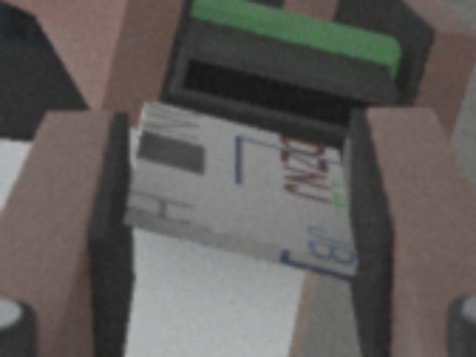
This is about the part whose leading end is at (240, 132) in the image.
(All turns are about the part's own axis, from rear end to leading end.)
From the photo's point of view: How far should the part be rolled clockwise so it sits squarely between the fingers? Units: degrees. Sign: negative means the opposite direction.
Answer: -16
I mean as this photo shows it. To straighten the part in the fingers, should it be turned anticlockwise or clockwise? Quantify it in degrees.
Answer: anticlockwise, 16 degrees
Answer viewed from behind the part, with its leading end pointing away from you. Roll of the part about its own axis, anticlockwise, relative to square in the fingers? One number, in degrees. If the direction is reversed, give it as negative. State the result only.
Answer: -16
